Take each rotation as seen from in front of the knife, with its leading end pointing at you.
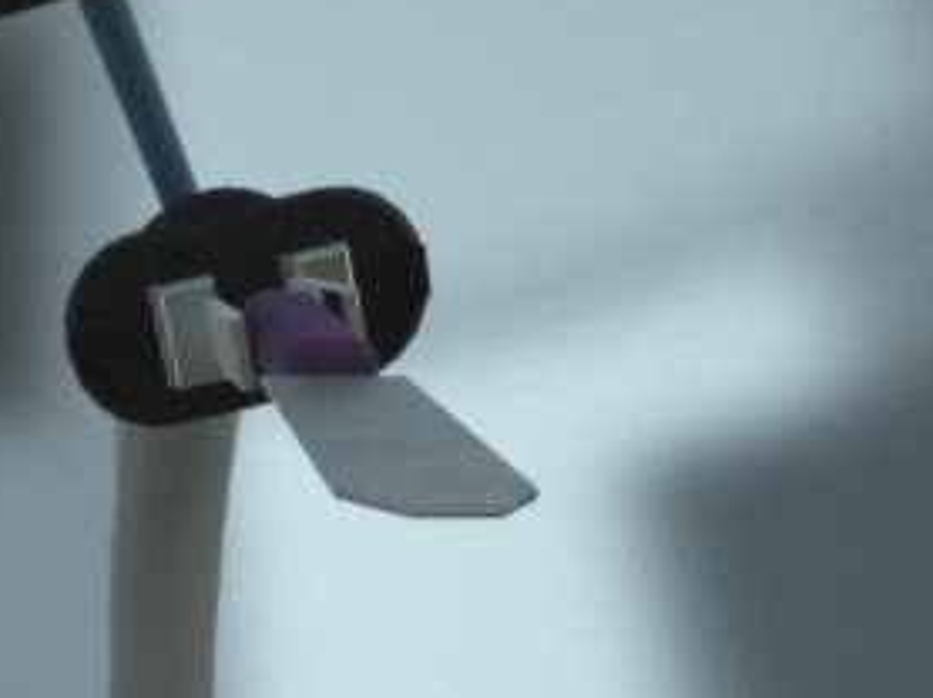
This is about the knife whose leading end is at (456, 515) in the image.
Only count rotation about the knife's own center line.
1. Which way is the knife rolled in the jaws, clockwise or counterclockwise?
clockwise
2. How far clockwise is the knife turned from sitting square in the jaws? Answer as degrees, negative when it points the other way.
+14
